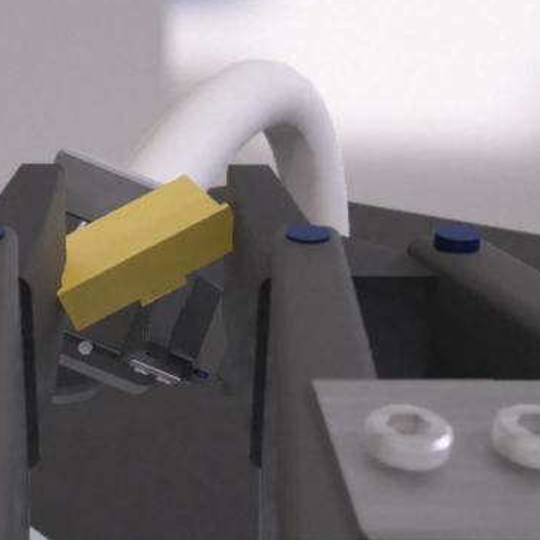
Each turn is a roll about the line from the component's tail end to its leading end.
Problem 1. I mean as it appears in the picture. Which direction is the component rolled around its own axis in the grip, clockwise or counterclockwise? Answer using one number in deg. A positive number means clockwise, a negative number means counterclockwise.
-27

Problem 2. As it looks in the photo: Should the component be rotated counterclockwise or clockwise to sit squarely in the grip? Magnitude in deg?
27° clockwise
